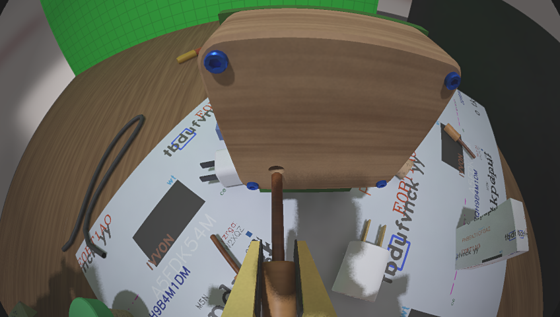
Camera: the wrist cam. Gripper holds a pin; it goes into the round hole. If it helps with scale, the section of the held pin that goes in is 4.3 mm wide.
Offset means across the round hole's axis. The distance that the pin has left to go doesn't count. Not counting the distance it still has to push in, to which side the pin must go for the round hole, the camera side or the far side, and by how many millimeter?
To the camera side, 2.6 mm.
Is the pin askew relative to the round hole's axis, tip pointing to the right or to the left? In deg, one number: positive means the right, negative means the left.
-2
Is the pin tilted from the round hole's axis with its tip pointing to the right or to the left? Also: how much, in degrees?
2° left
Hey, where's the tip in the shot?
(276, 174)
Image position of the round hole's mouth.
(276, 170)
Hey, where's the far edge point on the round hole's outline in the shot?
(276, 173)
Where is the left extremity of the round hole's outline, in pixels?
(269, 170)
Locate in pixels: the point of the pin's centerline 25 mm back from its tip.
(277, 237)
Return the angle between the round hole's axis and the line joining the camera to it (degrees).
59
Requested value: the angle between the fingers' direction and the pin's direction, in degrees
29
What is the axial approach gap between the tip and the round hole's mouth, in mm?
0.2
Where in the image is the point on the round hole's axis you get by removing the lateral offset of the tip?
(276, 170)
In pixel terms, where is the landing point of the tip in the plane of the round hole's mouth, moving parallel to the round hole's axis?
(276, 173)
